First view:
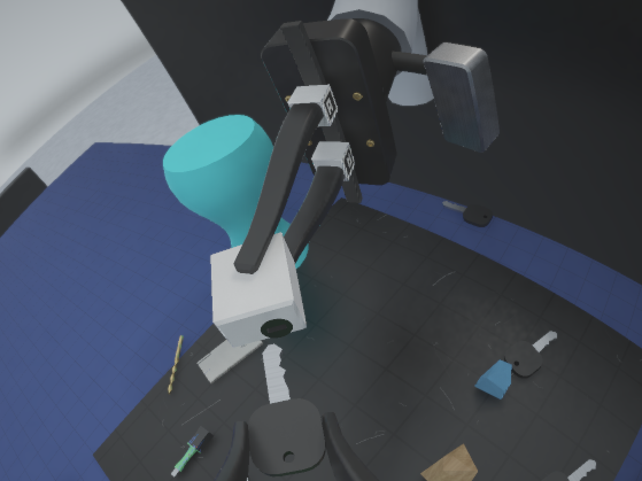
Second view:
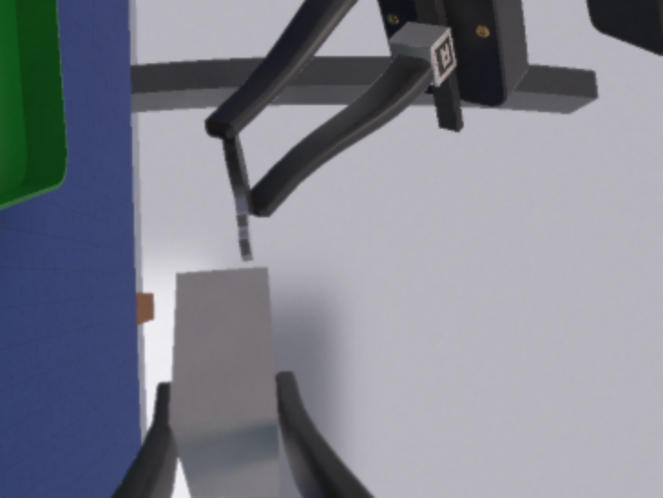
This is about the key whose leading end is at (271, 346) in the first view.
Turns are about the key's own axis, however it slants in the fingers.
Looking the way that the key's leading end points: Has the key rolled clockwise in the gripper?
no
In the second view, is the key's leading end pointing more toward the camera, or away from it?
toward
